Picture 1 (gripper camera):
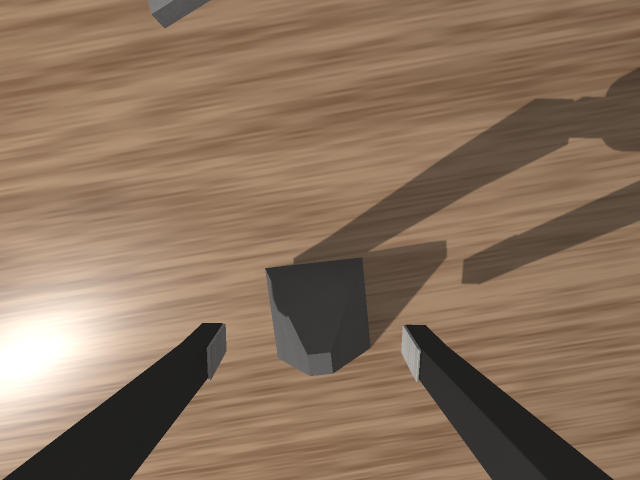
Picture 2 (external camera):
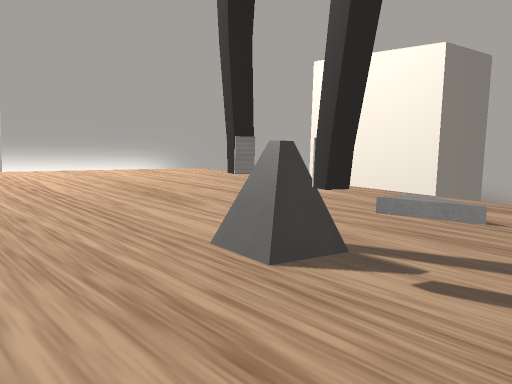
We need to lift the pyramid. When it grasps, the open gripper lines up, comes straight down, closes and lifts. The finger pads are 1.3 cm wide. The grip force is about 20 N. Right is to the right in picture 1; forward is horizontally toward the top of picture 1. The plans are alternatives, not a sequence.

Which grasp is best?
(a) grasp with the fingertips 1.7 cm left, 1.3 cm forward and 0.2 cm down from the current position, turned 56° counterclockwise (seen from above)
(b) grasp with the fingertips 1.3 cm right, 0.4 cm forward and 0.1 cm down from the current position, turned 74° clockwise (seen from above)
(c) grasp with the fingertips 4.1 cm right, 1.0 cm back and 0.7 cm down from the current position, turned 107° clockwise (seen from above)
(b)

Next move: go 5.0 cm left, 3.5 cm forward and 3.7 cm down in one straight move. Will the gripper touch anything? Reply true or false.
true

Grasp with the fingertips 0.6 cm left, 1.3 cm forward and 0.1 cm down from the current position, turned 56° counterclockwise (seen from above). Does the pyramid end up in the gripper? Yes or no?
No

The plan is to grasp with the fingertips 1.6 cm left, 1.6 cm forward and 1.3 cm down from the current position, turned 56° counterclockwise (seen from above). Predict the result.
It slips out as the fingers close.

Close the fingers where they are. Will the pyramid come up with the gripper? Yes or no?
Yes

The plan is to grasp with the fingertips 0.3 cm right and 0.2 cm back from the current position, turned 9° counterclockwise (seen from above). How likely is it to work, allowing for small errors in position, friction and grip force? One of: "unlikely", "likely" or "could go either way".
likely

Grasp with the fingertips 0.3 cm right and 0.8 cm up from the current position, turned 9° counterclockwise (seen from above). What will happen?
It's held firmly, and lifts cleanly.

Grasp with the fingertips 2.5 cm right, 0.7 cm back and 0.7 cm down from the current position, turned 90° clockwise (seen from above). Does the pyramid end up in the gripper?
No

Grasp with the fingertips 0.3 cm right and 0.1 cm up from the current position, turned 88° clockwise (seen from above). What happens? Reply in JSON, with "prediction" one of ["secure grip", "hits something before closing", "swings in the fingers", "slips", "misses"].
{"prediction": "secure grip"}
